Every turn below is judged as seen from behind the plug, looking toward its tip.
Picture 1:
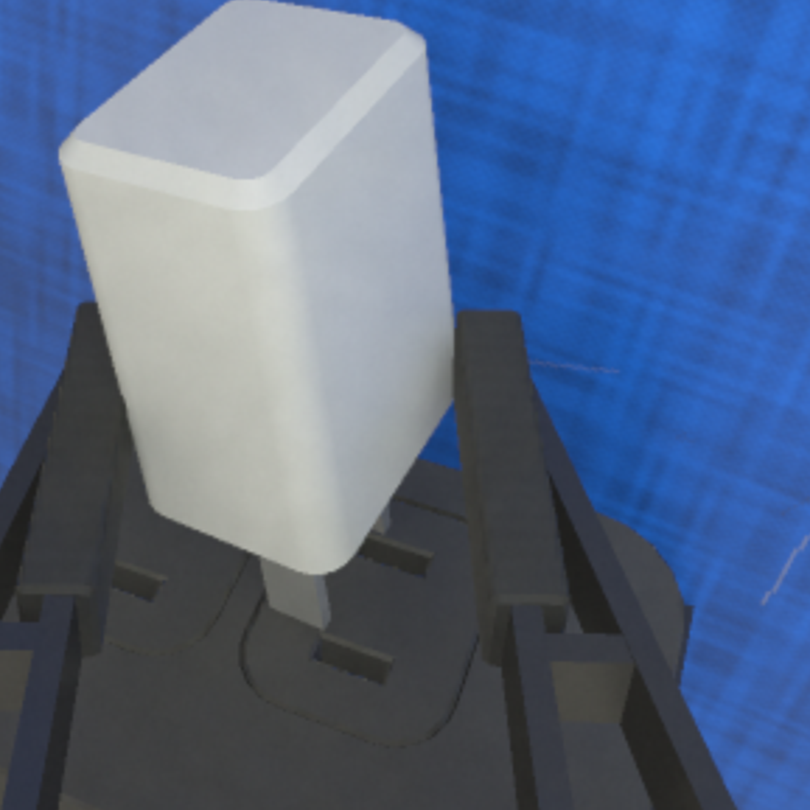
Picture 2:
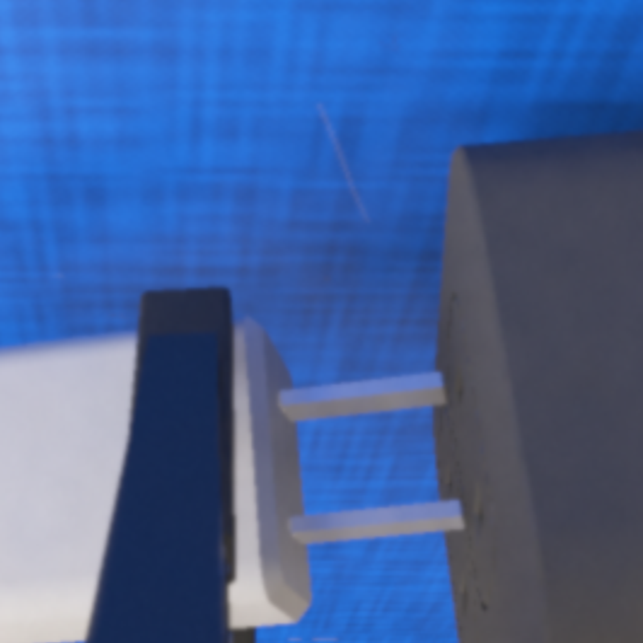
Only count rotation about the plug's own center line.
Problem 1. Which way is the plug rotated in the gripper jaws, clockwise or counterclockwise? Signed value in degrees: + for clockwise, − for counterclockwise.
30
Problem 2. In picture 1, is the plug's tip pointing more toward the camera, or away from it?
Away
